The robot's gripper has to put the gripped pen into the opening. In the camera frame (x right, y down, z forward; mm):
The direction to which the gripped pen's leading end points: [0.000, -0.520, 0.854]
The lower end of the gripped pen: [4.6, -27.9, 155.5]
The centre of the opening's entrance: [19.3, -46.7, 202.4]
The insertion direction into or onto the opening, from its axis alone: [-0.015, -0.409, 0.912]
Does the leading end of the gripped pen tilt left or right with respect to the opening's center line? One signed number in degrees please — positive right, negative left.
1
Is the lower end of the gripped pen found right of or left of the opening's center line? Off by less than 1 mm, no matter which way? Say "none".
Left
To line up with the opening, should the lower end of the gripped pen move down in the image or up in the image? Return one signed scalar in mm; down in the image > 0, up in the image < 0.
2.1
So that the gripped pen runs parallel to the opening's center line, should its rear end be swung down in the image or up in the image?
Up
